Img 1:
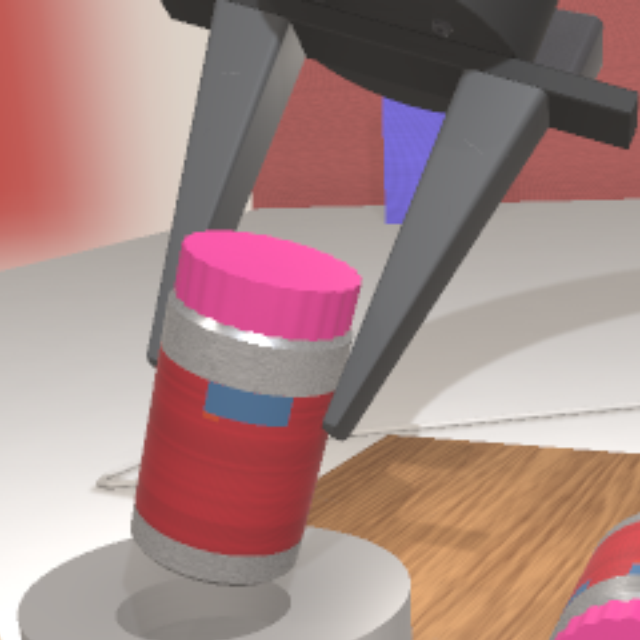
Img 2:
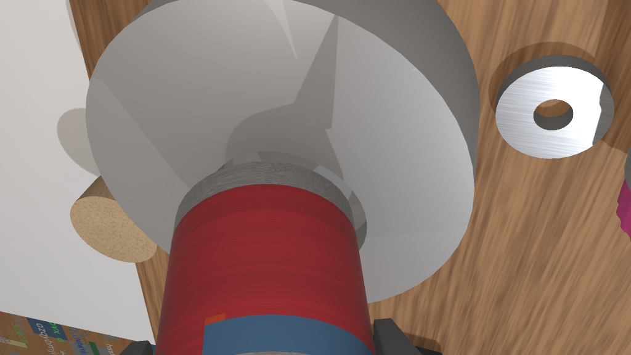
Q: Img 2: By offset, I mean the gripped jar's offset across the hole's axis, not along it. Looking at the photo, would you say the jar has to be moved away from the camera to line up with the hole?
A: Yes
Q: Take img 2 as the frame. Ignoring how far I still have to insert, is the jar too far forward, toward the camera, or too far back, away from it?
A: It's too far forward.
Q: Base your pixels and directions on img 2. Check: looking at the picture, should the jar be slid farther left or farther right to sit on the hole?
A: Farther right
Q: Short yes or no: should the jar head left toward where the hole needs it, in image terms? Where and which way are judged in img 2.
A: No
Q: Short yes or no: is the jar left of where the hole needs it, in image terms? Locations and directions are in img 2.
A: Yes
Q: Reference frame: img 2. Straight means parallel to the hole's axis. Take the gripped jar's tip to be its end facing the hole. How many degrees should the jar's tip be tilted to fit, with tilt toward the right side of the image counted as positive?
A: 16.5°
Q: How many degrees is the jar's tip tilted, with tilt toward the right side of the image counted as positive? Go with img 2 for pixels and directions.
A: -16.5°
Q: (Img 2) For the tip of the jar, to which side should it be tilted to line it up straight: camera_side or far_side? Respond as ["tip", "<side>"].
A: ["tip", "camera_side"]
